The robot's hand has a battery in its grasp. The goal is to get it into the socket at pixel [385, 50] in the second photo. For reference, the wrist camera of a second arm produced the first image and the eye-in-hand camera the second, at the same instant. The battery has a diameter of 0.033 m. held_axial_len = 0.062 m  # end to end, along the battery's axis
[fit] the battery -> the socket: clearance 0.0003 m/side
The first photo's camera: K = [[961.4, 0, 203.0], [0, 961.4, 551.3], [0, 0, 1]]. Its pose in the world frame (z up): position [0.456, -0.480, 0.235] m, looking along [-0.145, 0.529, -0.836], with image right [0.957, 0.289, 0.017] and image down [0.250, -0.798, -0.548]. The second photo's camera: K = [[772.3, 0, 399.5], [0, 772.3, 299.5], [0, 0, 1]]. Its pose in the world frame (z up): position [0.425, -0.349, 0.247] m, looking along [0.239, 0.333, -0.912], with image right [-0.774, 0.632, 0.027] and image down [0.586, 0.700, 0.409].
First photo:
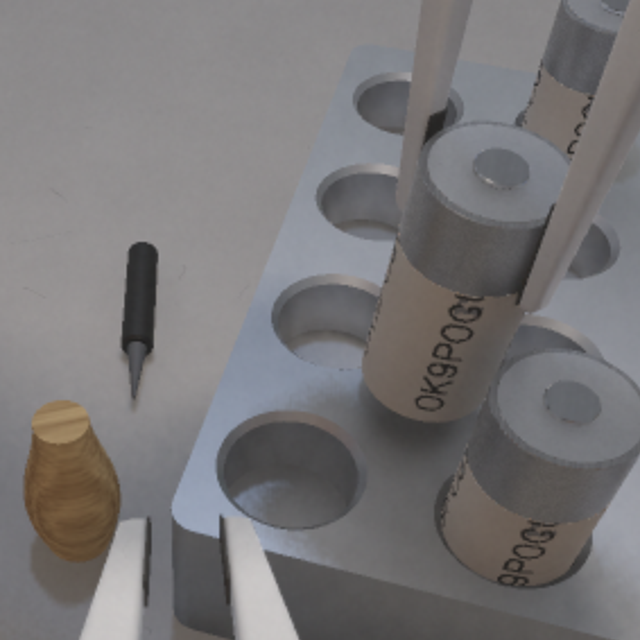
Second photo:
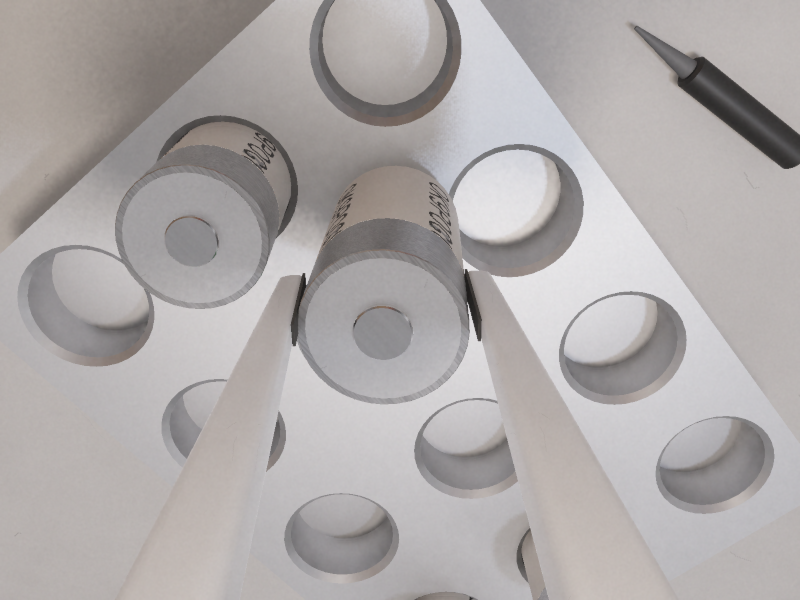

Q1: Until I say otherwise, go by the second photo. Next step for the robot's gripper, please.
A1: Tilt the battery's rear end 4 degrees to the right, pivoting on its leading end. Move the battery 2.2 mm to the left and 43.7 mm toward the top of the picture. Then slide it straight in.
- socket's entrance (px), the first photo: (291, 467)
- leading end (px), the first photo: (424, 372)
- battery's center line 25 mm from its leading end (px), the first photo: (451, 301)
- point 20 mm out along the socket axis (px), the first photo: (299, 413)
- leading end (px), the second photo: (395, 227)
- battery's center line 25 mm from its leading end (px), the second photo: (391, 262)
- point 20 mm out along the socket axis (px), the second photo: (386, 60)
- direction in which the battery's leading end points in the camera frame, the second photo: [0.03, -0.41, 0.91]
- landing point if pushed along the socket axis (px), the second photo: (395, 219)
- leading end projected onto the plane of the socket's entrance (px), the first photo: (419, 390)
